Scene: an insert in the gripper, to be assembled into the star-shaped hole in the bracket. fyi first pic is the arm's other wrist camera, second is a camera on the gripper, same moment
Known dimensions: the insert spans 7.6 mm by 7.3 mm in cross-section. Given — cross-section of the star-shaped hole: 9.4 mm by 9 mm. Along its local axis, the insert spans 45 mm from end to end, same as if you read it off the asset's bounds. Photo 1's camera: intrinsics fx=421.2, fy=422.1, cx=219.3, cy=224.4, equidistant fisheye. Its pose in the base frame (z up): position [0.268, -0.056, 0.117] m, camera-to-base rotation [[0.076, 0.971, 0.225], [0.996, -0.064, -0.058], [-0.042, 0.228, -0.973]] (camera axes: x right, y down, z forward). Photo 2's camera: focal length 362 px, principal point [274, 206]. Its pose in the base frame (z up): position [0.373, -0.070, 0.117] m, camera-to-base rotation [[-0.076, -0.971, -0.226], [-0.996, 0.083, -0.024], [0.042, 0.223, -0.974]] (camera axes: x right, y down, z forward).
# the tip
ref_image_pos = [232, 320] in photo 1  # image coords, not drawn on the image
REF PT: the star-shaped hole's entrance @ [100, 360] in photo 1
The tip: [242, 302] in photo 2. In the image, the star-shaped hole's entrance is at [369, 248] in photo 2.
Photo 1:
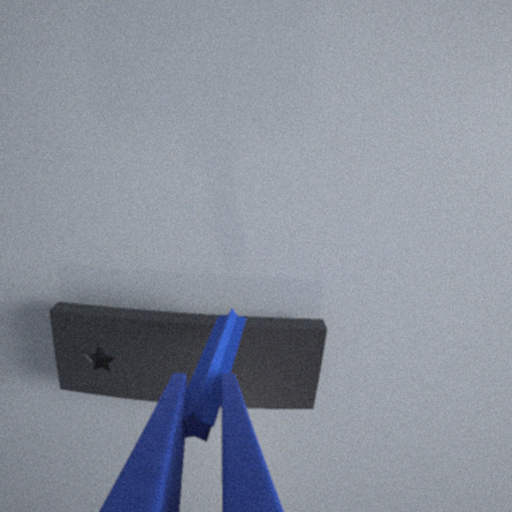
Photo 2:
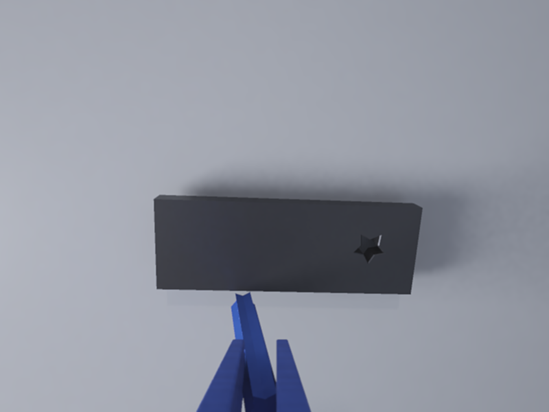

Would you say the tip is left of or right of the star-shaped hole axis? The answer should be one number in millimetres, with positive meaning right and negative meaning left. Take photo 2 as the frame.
-42.9

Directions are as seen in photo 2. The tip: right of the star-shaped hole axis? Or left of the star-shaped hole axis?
Left

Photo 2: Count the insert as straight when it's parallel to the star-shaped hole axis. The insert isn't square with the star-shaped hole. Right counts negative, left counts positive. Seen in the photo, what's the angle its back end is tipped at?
-7.8°

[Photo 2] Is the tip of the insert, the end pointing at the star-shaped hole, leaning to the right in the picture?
No

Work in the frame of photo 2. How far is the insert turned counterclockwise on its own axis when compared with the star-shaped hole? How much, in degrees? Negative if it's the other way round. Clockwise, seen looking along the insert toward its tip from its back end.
2.4

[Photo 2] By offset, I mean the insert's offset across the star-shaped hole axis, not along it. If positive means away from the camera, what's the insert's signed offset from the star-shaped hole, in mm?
+3.9 mm
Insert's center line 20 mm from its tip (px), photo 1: [218, 359]
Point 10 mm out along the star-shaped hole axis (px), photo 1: [90, 378]
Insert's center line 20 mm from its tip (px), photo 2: [250, 337]
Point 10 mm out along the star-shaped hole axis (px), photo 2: [380, 259]
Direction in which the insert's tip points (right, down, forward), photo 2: [-0.18, -0.21, 0.96]
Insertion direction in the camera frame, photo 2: [-0.04, -0.22, 0.97]
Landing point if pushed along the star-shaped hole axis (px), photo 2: [243, 298]
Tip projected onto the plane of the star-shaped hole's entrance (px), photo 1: [232, 317]

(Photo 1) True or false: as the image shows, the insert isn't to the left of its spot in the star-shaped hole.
True

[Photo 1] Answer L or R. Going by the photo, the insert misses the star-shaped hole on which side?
R
